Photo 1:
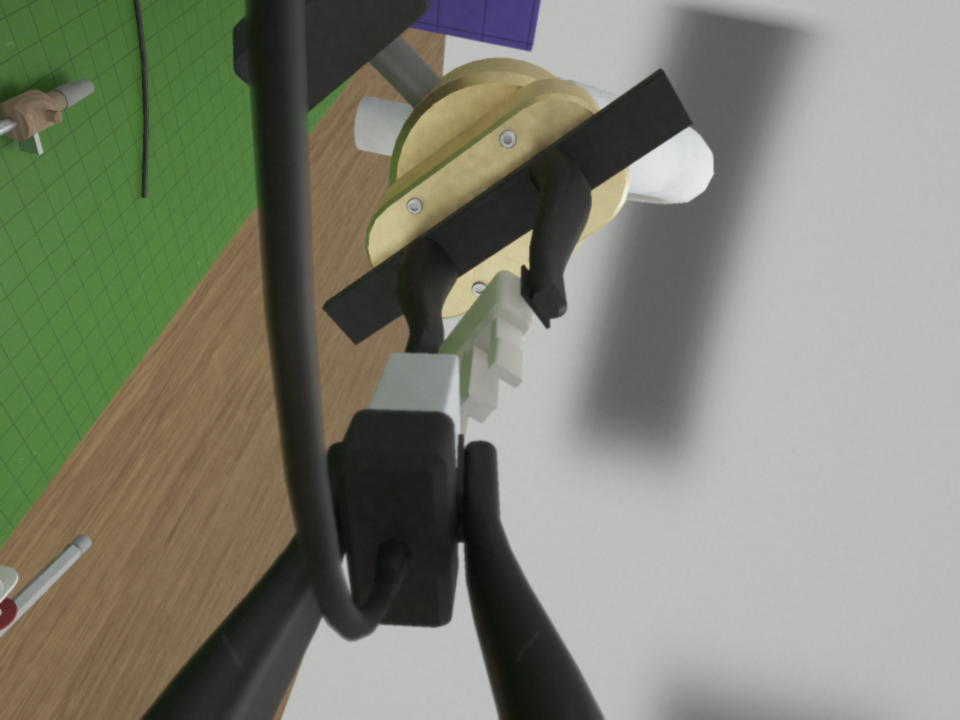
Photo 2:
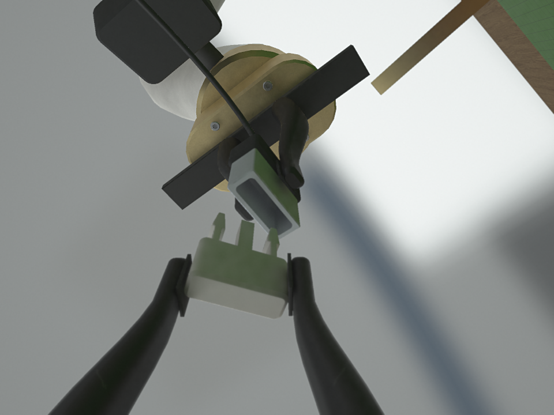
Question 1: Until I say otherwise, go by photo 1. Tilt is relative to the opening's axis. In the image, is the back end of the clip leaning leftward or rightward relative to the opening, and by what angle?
Leftward, 2°
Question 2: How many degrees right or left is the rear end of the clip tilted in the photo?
2° left.
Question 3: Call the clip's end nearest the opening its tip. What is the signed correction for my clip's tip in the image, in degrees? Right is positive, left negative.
-2°
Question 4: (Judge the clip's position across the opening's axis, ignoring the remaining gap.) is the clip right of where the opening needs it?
yes
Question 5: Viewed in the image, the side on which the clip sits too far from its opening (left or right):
Right
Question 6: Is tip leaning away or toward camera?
away
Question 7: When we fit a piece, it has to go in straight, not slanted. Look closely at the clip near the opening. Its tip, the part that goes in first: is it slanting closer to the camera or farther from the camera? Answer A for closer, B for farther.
B
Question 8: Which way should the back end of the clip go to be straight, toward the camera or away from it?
Away from the camera, by 2°.
